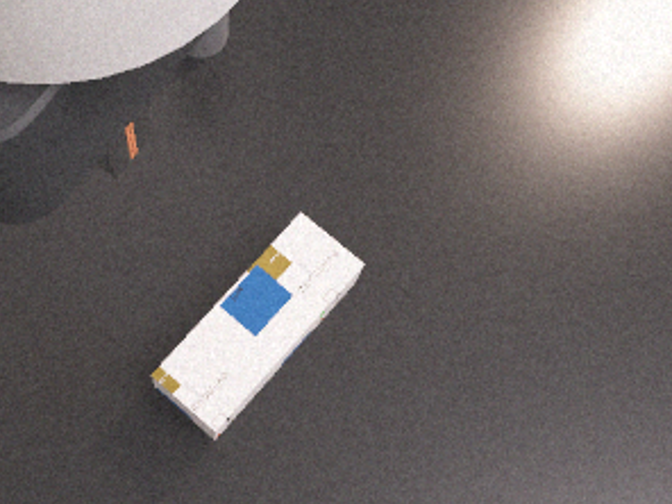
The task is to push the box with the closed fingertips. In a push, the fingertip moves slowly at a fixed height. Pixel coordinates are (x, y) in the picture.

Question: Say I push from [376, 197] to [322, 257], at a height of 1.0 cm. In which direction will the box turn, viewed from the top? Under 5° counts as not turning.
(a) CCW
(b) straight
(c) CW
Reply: b
